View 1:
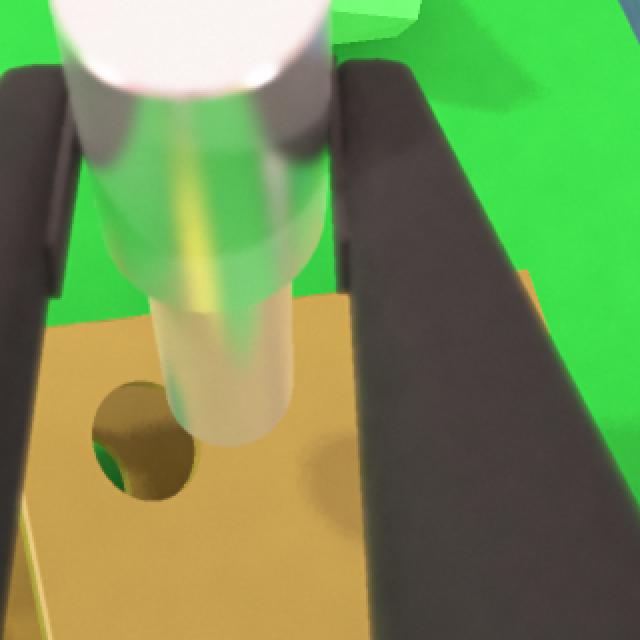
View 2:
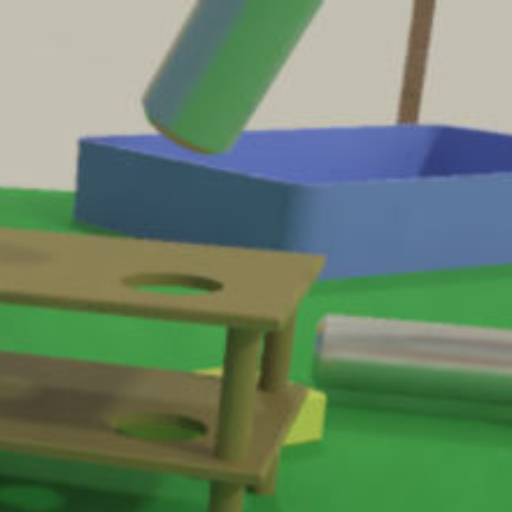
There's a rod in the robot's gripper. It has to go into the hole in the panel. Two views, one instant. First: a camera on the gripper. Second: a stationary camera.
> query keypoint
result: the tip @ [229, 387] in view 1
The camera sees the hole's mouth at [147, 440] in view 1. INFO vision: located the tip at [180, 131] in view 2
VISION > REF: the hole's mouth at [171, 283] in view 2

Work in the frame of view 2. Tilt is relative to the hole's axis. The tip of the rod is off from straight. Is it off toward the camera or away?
away

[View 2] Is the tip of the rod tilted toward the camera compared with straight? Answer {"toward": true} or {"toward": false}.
{"toward": false}

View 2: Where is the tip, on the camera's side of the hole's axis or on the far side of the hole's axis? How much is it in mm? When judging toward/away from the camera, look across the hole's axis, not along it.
Far side, 0.4 mm

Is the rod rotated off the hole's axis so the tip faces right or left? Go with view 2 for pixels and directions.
Left

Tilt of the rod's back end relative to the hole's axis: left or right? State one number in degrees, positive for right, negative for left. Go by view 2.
26

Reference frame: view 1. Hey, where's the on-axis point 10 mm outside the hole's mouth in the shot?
[180, 416]

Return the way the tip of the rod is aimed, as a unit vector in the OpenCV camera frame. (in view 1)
[0.01, 0.57, 0.82]

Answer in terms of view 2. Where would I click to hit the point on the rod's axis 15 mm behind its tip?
[236, 39]

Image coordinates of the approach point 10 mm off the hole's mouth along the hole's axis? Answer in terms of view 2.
[177, 216]

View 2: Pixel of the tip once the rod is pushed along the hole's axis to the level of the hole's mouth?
[167, 282]

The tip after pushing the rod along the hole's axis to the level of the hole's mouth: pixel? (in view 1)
[152, 441]
